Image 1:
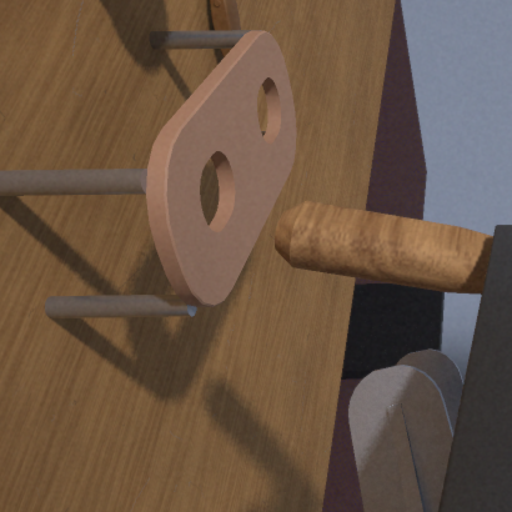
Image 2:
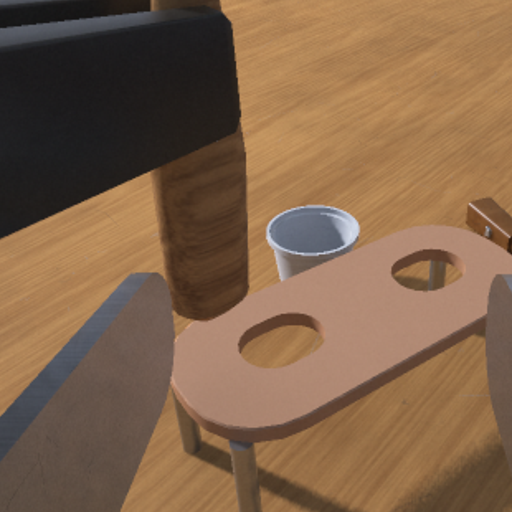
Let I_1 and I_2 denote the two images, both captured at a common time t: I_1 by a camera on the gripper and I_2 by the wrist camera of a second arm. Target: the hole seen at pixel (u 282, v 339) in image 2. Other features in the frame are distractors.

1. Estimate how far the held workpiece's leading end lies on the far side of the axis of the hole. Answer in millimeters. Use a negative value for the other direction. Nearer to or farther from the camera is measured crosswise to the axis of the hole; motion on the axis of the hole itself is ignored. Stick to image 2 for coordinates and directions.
-7.6

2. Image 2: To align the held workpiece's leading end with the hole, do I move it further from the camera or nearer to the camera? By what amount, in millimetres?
7.6 mm further

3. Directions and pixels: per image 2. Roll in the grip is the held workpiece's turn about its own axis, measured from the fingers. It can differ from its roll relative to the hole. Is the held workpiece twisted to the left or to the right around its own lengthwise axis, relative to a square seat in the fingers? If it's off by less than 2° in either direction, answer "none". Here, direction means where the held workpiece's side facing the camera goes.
none

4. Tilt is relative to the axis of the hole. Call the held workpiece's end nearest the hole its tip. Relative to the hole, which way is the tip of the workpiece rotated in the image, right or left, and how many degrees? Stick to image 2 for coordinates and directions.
Left, 3 degrees

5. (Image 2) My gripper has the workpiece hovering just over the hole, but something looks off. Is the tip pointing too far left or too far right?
Too far left.

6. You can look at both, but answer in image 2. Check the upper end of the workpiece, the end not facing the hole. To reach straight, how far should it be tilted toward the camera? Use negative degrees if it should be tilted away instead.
-11°

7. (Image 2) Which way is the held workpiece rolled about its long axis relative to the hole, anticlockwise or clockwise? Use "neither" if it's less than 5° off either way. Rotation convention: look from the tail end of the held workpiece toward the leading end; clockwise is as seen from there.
neither

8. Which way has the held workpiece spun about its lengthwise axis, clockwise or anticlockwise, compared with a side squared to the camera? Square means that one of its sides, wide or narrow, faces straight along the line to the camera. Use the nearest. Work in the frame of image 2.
Anticlockwise
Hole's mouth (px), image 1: (218, 191)
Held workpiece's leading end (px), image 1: (281, 230)
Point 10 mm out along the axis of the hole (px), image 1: (261, 191)
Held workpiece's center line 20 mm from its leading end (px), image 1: (374, 246)
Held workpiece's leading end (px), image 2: (210, 304)
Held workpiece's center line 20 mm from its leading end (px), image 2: (204, 233)
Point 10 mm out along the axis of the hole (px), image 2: (279, 305)
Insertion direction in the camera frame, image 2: [0.01, 0.85, 0.53]
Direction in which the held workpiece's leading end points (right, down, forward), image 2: [-0.07, 0.74, 0.67]
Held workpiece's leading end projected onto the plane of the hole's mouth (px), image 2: (219, 370)
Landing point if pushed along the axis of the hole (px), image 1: (195, 231)

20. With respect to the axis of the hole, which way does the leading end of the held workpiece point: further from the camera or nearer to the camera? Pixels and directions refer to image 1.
Nearer

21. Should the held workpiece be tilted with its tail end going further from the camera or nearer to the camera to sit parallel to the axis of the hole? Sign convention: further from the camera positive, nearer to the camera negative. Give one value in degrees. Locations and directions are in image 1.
-4
